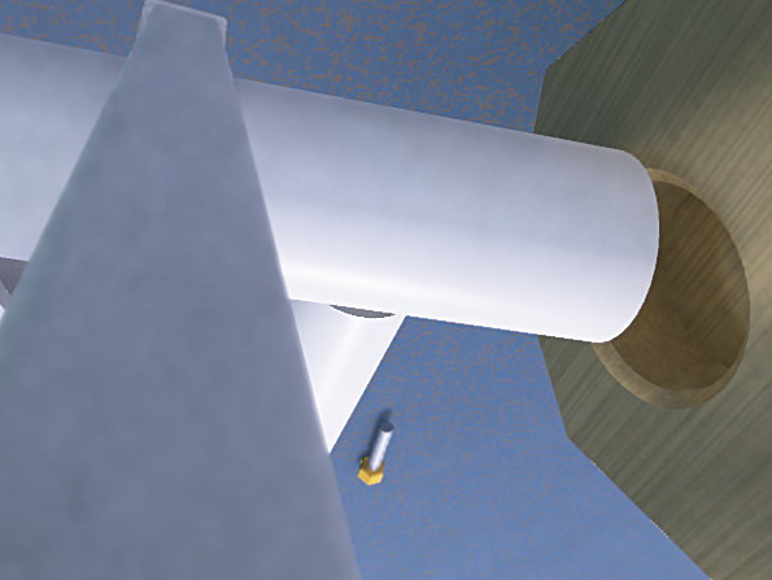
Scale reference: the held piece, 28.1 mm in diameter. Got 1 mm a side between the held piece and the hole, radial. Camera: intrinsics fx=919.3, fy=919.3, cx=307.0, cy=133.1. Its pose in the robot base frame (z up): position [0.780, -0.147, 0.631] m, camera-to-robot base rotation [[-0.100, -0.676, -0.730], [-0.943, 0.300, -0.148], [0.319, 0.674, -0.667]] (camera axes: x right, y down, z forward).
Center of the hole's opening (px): (650, 286)
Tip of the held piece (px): (602, 244)
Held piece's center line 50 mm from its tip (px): (269, 189)
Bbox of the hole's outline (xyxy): [580, 182, 736, 394]
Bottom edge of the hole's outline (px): (670, 394)
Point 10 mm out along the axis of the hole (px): (595, 294)
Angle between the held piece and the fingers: 90°
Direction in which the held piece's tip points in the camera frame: [0.97, 0.17, 0.19]
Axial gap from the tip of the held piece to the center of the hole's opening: 4.3 mm
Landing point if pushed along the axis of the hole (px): (625, 242)
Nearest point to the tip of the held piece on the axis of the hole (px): (626, 289)
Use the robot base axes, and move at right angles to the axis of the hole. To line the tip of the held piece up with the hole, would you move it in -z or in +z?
+z
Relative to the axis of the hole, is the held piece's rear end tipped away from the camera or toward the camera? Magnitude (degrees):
Away, 9°
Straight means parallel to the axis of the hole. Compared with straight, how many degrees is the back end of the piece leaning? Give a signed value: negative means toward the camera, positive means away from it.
+9°
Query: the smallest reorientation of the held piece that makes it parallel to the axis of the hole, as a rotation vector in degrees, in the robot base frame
[16, -6, 1]
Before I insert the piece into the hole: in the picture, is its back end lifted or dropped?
Lifted
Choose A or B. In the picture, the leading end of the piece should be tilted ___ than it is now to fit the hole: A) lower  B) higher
B
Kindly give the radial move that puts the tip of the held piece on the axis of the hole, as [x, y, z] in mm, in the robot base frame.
[-1.1, 0.4, 7.5]
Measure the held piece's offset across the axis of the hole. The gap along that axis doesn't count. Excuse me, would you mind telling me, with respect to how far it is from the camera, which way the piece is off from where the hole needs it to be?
Too far from the camera
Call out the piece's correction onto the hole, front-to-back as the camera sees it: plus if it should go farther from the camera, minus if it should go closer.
-3.4 mm
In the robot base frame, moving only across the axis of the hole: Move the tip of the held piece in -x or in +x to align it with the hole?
-x
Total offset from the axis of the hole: 7.6 mm
